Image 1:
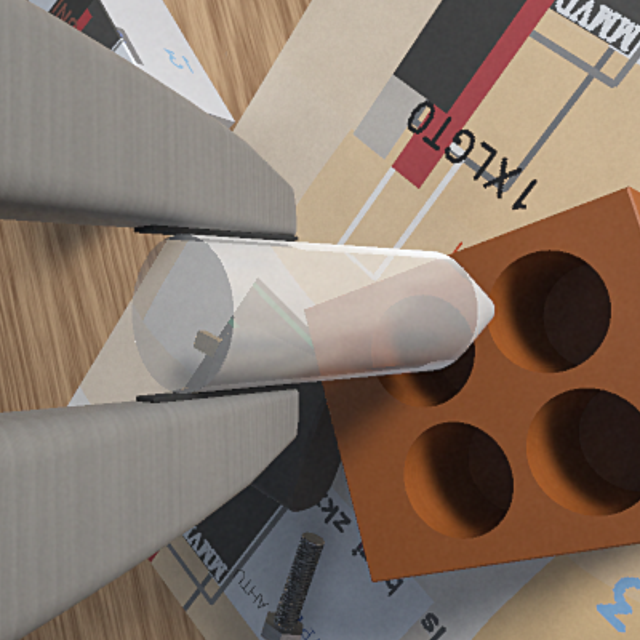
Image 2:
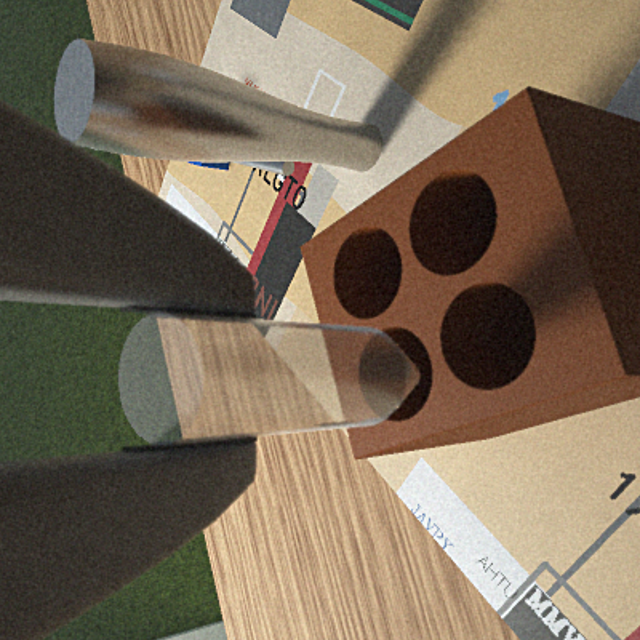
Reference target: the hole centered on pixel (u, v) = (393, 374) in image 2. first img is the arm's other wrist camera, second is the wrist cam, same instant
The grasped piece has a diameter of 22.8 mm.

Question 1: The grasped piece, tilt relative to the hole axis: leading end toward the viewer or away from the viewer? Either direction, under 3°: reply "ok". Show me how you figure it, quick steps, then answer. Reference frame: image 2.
If it were straight, the grasped piece would be seen about 40° from end-on
It's seen about 31° from end-on
Its tail end leans 40 - 31 = 9° toward the viewer, so its leading end points away from the viewer
Answer: Away

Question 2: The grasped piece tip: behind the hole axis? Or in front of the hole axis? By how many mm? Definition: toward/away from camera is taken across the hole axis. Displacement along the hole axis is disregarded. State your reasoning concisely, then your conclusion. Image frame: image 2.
Image 2: leading end at (409, 375), hole at (393, 374)
Image 1: leading end at (482, 310), hole at (546, 311)
Let g be the gap along the axis, d the offset away from image 2's camera, and s the offset downward in image 2
s ≈ 0.7 mm
In image 2 it looks -3.9 mm out along the axis: 0.66 g + 0.75 d = -3.9
In image 1 it looks 12.5 mm out along the axis: 0.31 g - 0.94 d + 0.13 s = 12.5
Solving: g = 6.6 mm, d = -11.0 mm
Answer: 11.0 mm in front
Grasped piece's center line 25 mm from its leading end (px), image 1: (411, 311)
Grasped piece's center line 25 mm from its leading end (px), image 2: (350, 376)
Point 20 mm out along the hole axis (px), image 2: (339, 377)
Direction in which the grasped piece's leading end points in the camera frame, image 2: [0.73, -0.01, 0.69]
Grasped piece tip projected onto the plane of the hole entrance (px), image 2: (427, 374)
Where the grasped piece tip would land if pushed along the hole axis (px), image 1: (494, 311)
